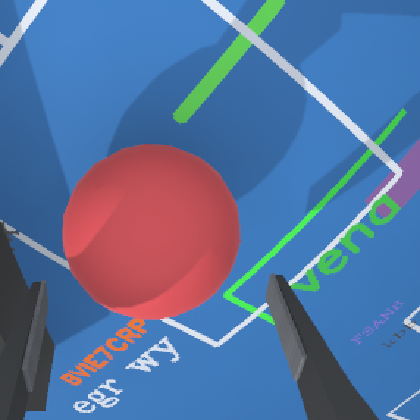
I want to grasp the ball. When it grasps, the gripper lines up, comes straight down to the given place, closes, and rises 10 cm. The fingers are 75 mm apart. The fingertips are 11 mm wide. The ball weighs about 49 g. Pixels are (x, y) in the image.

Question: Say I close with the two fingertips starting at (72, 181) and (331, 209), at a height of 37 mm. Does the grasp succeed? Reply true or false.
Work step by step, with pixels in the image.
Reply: Way in: clear.
The fingers overlap it by 12 mm from their tips.
They meet a corner or a slope.
That's too steep for friction to hold.
Answer: false
